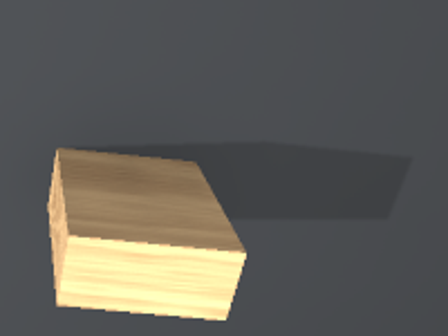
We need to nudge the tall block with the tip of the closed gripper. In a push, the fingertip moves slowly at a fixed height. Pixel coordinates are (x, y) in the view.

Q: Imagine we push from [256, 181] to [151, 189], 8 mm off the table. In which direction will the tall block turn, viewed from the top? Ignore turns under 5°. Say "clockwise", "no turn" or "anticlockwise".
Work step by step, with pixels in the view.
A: In the view, it goes mostly left.
The center of mass is at [133, 226]. Projected to the push's height, it's at [123, 191].
The push's line passes through the center of mass.
Pushing left, through the center of mass, slides it with almost no turn.
Answer: no turn
